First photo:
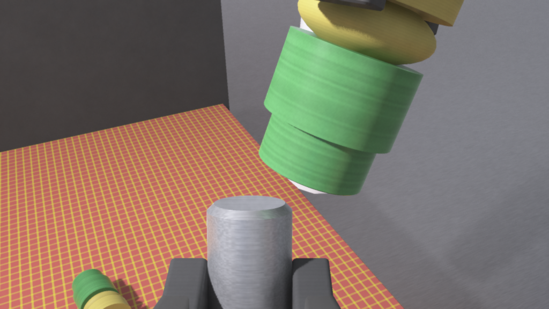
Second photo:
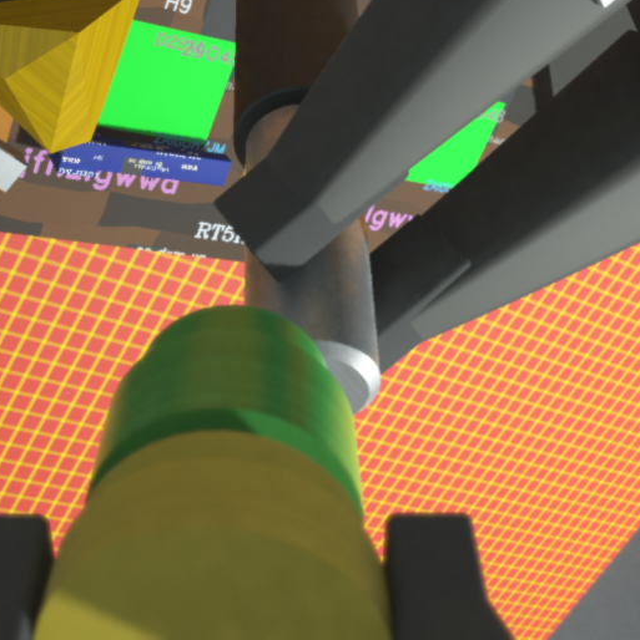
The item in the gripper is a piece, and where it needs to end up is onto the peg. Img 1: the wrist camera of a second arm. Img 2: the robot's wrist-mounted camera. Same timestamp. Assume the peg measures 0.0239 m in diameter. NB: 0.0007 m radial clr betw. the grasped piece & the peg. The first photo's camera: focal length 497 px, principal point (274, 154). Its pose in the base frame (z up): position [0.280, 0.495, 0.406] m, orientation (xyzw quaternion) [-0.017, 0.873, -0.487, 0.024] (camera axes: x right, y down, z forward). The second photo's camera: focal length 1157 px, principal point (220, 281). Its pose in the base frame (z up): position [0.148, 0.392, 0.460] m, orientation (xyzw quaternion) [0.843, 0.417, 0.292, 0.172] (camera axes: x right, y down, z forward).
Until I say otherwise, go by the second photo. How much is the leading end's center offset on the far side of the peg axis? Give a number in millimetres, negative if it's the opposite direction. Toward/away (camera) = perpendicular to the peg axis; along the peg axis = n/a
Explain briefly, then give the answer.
The second photo: leading end at (233, 390), peg at (312, 393)
The first photo: leading end at (309, 169), peg at (249, 202)
Let g be the gap along the axis, d the offset away from the second photo's camera, and s the offset to the right in the second photo
s ≈ -13.1 mm
In the second photo it looks -1.0 mm out along the axis: 0.8 g + 0.6 d + 0.02 s = -1.0
In the first photo it looks 17.3 mm across the axis (right is positive): -0.84 d - 0.54 s = 17.3
Solving: g = 8.2 mm, d = -12.2 mm
Answer: -12.2
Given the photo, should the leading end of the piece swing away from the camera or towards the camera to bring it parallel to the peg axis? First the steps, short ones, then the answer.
If it were straight, the piece would be seen about 53° from end-on
It's seen about 31° from end-on
Its back end leans 53 - 31 = 22° towards the camera, so its leading end points away from the camera
Answer: Towards
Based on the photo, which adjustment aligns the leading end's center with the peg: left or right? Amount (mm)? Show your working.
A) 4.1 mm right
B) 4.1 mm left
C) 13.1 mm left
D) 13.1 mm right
Leading end at (233, 390), peg at (312, 393)
Gap along the axis ≈ 8.4 mm
Pushed straight on, it lands at (234, 349)
Its miss has a component of 77.4 px left
Scale that way ≈ 5.89 px/mm
Offset = 77.4 / 5.89 = 13.1 mm
Answer: D
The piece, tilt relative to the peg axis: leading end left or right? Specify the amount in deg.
1° right
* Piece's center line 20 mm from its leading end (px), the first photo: (334, 105)
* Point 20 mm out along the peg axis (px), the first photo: (249, 131)
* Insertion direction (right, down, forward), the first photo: [0.00, 0.99, 0.12]
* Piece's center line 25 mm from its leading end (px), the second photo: (226, 480)
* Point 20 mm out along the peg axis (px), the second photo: (316, 491)
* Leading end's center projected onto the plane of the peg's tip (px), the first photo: (309, 198)
